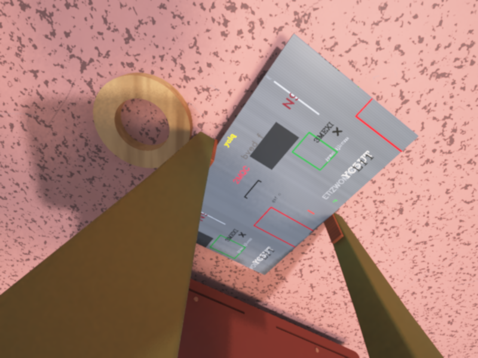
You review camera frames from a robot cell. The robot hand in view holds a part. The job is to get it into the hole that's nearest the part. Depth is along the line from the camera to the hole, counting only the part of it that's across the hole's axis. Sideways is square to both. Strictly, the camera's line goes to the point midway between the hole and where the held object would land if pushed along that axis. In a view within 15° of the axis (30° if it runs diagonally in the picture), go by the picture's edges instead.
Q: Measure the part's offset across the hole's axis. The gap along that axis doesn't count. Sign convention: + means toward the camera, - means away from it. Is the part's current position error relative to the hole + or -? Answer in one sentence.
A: The error is -.
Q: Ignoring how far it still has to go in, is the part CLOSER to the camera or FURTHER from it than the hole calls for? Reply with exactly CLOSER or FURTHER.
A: FURTHER
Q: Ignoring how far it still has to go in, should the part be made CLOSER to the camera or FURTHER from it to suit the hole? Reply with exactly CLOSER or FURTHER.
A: CLOSER
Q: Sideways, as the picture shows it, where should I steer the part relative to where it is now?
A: Further right
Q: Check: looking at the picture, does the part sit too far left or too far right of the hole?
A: Too far left
